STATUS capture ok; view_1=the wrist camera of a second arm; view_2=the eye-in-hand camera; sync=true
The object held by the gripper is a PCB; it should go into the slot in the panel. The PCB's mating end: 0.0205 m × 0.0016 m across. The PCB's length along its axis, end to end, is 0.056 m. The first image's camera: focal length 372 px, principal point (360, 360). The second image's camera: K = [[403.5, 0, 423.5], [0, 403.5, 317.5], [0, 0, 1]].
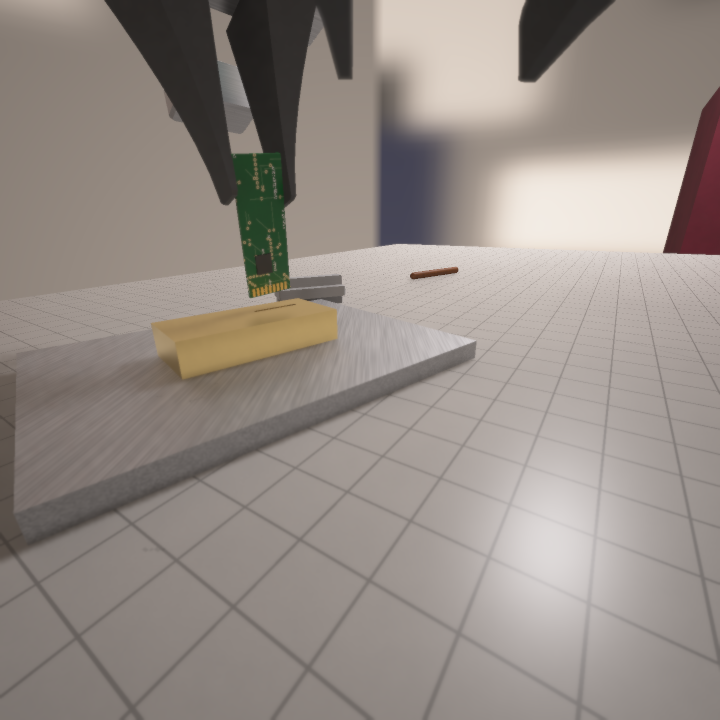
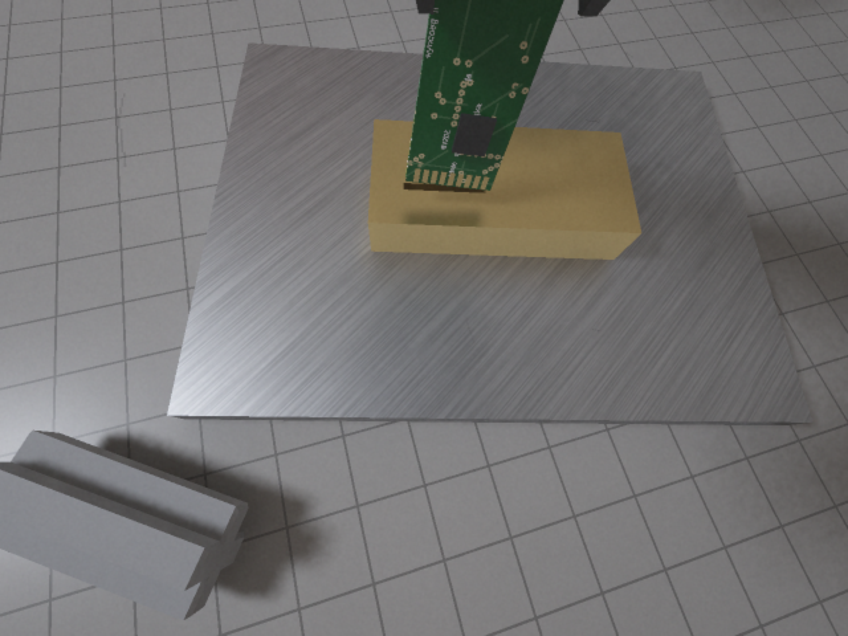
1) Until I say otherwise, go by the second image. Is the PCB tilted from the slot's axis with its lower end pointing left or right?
left
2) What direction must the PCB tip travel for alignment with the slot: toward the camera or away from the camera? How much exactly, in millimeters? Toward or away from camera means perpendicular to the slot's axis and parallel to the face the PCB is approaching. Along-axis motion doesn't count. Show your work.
The second image: lower end at (448, 184), slot at (444, 188)
The first image: lower end at (270, 292), slot at (275, 307)
Let g be the gap along the axis, d the offset away from the second image's camera, and s the offset to the right in the second image
s ≈ 0.6 mm
In the second image it looks 1.0 mm out along the axis: 0.62 g + 0.78 d = 1.0
In the first image it looks 6.9 mm out along the axis: 0.97 g - 0.21 d - 0.07 s = 6.9
Solving: g = 6.3 mm, d = -3.8 mm
So: away, 3.8 mm
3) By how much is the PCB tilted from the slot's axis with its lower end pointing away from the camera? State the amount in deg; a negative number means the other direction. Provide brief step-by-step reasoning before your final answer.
If it were straight, the PCB would be seen about 39° from end-on
It's seen about 50° from end-on
Its back end leans 50 - 39 = 11° away from the camera, so its lower end points toward the camera
So: -11
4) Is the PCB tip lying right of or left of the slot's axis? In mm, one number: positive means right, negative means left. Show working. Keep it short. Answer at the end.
Lower end at (448, 184), slot at (444, 188)
Gap along the axis ≈ 6.3 mm
Pushed straight in, it lands at (445, 200)
Its miss has a component of 2.6 px right
Scale that way ≈ 3.95 px/mm
Offset = 2.6 / 3.95 = 0.7 mm
So: 0.7
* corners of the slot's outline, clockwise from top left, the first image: (253, 311), (294, 303), (296, 304), (255, 311)
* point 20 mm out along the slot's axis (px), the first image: (271, 263)
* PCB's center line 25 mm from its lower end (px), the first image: (264, 237)
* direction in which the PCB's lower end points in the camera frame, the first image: [-0.03, 0.84, 0.54]
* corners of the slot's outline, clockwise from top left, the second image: (403, 182), (485, 186), (485, 193), (403, 189)
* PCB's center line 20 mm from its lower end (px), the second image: (469, 104)
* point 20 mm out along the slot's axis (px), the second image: (455, 126)
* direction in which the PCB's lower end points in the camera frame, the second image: [-0.16, 0.50, 0.85]
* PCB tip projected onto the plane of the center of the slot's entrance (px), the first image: (271, 306)
